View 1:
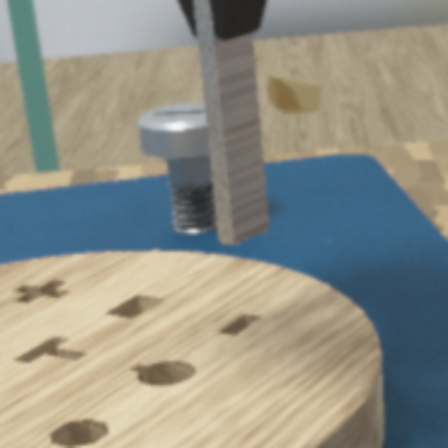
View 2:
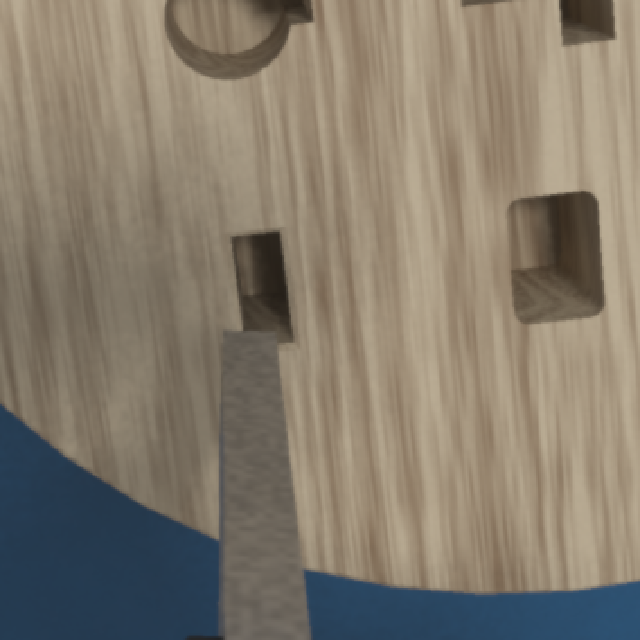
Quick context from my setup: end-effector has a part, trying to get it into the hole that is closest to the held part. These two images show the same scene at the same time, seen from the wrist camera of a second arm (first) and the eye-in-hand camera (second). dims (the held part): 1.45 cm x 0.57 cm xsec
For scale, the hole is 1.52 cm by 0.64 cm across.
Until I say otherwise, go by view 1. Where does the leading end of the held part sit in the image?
[244, 236]
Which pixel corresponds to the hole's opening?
[239, 322]
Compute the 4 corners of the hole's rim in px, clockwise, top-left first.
[215, 331], [244, 311], [263, 314], [234, 334]
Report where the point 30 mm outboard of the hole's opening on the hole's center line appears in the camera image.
[229, 220]
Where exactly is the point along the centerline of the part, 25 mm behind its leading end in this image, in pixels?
[235, 145]
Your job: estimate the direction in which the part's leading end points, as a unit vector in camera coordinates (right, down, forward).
[0.09, 0.90, 0.42]
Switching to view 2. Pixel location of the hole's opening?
[262, 292]
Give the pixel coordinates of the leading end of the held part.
[246, 392]
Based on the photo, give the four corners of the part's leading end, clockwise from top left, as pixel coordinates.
[222, 328], [275, 330], [270, 454], [219, 452]
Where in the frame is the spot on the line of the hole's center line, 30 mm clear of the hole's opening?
[272, 388]
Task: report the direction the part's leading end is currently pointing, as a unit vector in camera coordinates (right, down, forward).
[0.06, -0.23, 0.97]
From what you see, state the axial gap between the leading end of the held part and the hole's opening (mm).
25 mm
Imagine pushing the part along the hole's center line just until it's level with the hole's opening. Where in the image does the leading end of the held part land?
[243, 311]
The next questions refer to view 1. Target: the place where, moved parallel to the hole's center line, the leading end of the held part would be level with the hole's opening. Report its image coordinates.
[252, 321]
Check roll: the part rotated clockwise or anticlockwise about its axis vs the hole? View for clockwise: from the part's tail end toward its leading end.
Clockwise
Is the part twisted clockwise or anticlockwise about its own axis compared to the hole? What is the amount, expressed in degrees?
Clockwise, 8.9°
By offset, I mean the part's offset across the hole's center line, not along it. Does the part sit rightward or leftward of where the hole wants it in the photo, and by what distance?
Rightward, 4 mm
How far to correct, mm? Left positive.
4 mm
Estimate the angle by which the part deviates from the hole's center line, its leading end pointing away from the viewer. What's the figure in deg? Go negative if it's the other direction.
0.0
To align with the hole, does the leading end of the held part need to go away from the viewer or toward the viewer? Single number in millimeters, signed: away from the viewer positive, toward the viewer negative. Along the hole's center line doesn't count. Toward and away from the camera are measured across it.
0
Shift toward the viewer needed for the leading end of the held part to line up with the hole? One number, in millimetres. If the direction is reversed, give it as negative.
0
